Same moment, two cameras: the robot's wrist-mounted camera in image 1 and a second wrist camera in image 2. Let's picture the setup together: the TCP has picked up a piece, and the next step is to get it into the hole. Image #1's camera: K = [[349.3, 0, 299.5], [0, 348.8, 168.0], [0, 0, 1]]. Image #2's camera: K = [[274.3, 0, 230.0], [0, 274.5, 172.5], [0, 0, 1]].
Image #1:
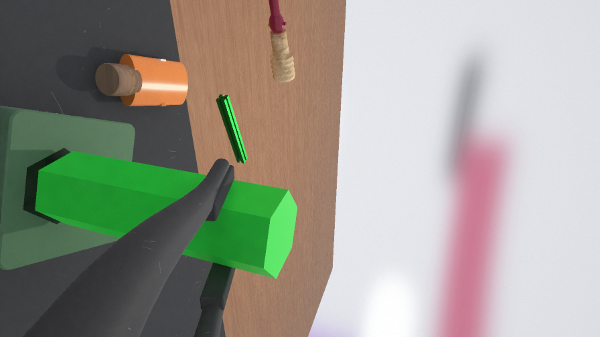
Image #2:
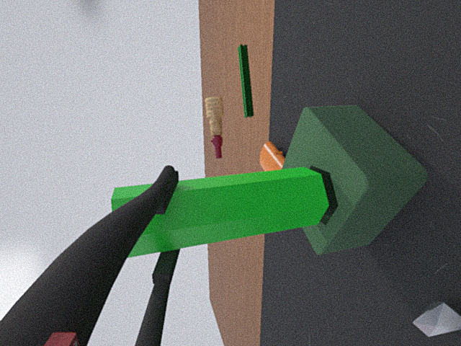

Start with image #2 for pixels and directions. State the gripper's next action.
It's lined up and straight, so push it straight in.
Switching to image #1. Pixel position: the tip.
(69, 187)
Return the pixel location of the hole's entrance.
(60, 186)
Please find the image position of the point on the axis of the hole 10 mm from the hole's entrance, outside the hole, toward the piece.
(75, 189)
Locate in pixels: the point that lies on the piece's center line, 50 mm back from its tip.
(153, 206)
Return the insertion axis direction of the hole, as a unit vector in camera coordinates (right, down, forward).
[-0.95, -0.15, 0.29]
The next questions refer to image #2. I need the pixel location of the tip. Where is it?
(310, 194)
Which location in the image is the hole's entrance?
(318, 194)
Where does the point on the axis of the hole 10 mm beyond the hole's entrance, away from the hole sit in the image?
(304, 196)
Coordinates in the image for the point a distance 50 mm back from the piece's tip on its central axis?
(233, 205)
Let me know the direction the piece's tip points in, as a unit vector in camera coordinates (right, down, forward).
[0.96, -0.10, 0.28]
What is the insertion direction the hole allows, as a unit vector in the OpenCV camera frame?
[0.96, -0.10, 0.28]
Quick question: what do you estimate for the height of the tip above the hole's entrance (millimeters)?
5 mm
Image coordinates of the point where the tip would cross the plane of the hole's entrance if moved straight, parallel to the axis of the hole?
(317, 193)
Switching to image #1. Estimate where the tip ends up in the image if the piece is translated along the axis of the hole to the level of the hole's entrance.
(61, 186)
